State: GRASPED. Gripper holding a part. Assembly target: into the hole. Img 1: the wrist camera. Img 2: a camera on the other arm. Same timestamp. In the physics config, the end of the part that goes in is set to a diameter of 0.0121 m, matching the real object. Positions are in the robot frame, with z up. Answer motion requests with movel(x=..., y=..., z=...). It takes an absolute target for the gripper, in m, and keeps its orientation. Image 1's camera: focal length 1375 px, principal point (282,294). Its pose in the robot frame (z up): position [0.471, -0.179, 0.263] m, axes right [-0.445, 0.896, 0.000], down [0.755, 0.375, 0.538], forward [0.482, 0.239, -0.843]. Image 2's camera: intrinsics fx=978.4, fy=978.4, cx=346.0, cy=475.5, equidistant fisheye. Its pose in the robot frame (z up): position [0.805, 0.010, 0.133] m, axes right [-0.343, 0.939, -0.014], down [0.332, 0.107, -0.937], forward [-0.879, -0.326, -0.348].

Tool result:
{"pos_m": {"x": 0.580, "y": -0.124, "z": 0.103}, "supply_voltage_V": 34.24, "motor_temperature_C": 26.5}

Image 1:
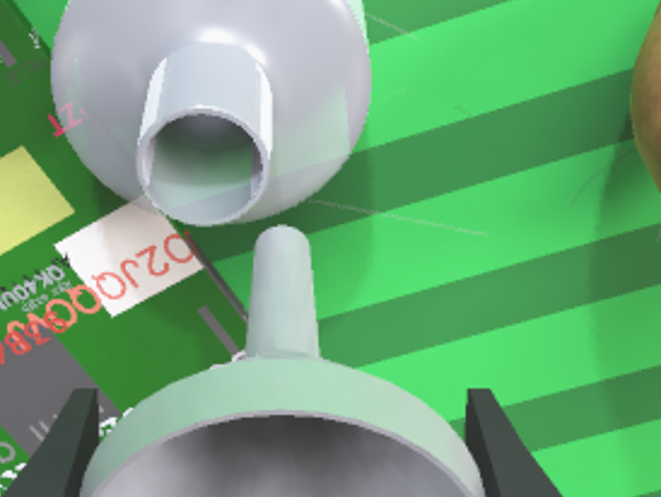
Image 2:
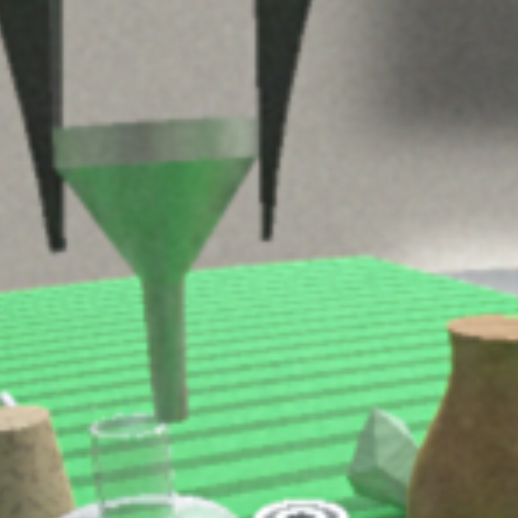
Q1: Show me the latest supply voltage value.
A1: 34.24 V
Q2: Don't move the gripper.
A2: movel(x=0.580, y=-0.124, z=0.103)
